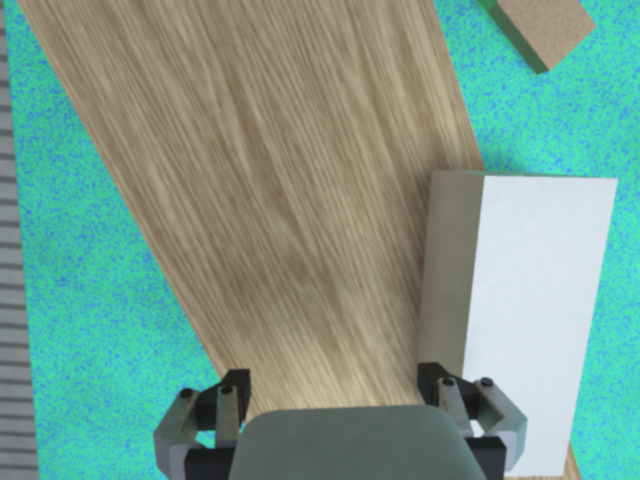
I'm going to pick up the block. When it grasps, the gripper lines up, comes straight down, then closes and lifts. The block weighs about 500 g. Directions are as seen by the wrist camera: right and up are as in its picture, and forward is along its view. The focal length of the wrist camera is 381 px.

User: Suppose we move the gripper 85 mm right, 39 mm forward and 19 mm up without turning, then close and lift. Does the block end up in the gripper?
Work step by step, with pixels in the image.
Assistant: Open fingertips: [424, 317] and [556, 313]
Their height above the table: 36 mm
Way in: clear.
The fingers overlap it by 31 mm from their tips.
Width at the pads: 56 mm
Once gripped, the pads press on it about 5° from head-on.
Weight: about 500 g
Center of mass: [492, 311], 2 mm horizontally from the middle of where it's gripped
The pads can hold that.
Answer: Yes.
